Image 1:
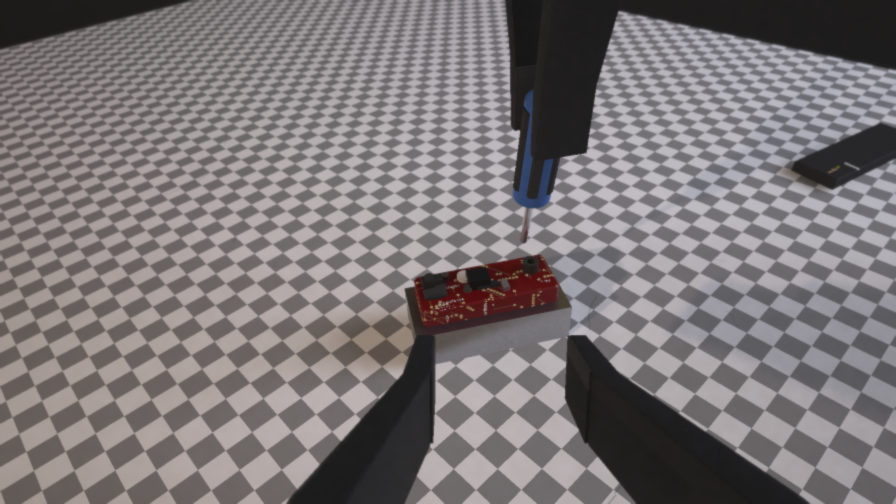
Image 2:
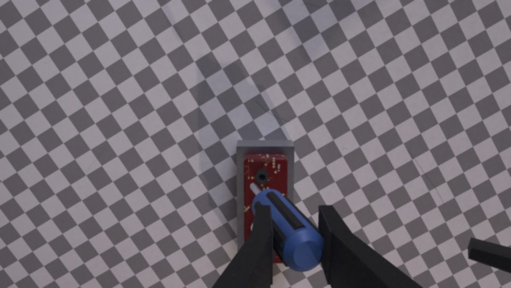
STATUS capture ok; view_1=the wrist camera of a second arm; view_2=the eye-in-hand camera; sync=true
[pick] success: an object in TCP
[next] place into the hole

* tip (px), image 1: (523, 241)
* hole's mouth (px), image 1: (530, 260)
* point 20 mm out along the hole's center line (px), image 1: (532, 228)
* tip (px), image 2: (252, 185)
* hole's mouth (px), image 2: (262, 177)
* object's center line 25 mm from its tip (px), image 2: (264, 200)
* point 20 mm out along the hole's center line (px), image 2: (262, 187)
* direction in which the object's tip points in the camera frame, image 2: [-0.24, -0.19, 0.95]
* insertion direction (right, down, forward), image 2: [0.00, -0.20, 0.98]
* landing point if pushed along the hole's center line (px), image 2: (253, 181)
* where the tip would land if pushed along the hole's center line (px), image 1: (522, 255)
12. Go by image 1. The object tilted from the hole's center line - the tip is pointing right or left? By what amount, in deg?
5 degrees left
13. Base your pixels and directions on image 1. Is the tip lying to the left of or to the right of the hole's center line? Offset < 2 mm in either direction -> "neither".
left
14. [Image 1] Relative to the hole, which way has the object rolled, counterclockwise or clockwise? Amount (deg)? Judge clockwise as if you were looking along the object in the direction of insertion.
Can't tell exactly from this view: somewhere between 20 degrees clockwise and 17 degrees counterclockwise. I'd look again from closer, or from another side.
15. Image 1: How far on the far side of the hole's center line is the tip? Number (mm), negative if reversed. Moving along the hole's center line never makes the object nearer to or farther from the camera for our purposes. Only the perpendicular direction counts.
4
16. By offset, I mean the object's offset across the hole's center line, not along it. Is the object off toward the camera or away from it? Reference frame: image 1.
away
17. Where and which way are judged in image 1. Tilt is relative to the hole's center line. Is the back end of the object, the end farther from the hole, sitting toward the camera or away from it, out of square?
Toward the camera
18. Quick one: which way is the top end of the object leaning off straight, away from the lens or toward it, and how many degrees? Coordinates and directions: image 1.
Toward the lens, 13°
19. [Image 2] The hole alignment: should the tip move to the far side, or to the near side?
near side
